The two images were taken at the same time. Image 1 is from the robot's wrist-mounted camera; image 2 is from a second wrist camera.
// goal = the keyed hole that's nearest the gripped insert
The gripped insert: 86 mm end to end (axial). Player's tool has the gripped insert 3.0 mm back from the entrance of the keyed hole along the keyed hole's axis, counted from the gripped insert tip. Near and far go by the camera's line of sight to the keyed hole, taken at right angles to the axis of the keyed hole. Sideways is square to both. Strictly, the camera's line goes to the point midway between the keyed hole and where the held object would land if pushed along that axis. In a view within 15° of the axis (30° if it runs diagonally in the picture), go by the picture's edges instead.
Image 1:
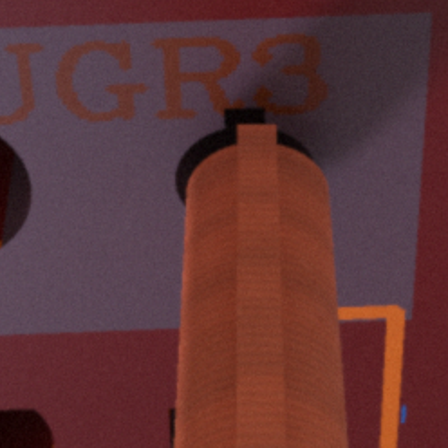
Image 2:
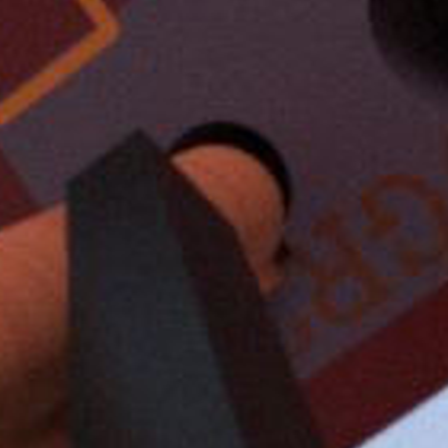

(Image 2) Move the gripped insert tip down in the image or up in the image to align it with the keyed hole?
up
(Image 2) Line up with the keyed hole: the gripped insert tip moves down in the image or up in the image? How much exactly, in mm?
1.3 mm up
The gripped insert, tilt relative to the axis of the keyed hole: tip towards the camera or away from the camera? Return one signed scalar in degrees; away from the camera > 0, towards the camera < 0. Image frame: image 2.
3
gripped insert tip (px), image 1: [257, 196]
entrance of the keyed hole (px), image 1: [246, 179]
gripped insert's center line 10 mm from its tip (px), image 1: [259, 306]
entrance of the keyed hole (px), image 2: [224, 189]
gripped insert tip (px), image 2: [216, 214]
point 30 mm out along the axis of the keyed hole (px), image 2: [103, 253]
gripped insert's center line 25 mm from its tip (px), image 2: [129, 262]
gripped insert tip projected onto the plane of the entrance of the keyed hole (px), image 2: [226, 208]
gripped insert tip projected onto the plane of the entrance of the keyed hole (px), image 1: [255, 166]
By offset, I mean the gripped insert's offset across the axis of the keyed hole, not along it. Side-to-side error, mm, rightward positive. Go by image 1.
0.8 mm
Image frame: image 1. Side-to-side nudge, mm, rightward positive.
-0.8 mm
